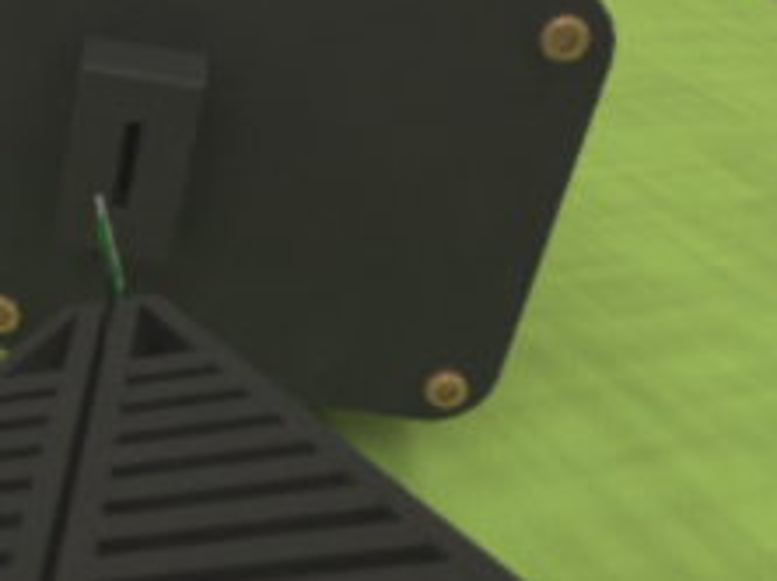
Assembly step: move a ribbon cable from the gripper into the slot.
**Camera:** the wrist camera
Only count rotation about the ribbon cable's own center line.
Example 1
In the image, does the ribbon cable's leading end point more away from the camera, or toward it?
Away
